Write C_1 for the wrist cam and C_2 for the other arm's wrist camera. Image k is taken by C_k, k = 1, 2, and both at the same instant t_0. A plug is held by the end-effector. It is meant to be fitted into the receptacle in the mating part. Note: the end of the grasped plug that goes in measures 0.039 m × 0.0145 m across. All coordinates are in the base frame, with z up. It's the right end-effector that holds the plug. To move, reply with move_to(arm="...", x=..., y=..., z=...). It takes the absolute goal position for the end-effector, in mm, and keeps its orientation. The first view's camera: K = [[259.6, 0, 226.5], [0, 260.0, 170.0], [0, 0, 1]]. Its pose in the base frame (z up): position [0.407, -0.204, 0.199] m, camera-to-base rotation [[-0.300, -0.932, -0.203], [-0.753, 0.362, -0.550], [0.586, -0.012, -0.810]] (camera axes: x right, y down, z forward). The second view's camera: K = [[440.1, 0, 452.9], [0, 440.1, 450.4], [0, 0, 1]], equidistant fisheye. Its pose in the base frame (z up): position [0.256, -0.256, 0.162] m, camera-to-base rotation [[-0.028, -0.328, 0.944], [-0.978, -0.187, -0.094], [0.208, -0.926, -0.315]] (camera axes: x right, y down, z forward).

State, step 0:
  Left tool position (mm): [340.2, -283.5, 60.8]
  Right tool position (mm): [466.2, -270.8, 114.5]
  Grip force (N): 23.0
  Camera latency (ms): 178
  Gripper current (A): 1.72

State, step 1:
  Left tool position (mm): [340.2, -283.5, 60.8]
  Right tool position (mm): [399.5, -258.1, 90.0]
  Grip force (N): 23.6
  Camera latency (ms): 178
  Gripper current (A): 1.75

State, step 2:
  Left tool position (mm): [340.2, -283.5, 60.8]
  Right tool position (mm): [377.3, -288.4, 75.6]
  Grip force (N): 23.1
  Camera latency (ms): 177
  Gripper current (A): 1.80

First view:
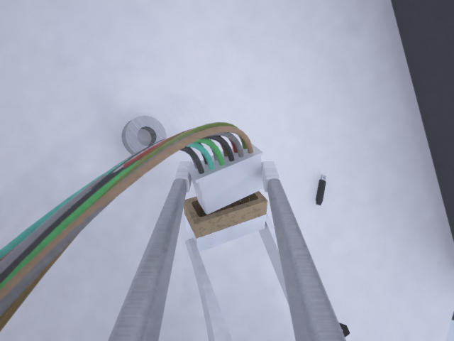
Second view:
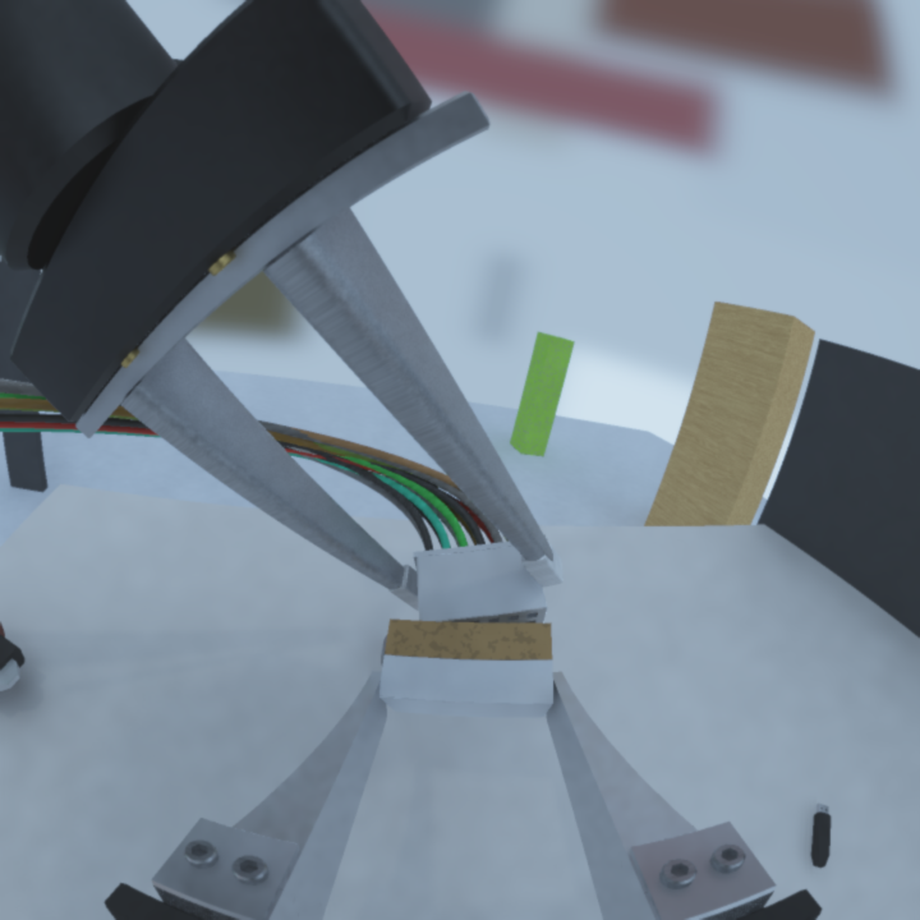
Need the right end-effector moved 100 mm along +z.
move_to(arm="right", x=377.3, y=-288.4, z=175.6)

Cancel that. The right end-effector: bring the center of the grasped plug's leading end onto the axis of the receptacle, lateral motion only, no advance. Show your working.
Now at [377.3, -288.4, 75.6]
Move by [0.6, 3.6, -1.3]
x: 377.3 + 0.6 = 377.9
y: -288.4 + 3.6 = -284.8
z: 75.6 - 1.3 = 74.3
Answer: move_to(arm="right", x=377.9, y=-284.8, z=74.3)

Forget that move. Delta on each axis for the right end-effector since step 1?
[-22.2, -30.3, -14.4]
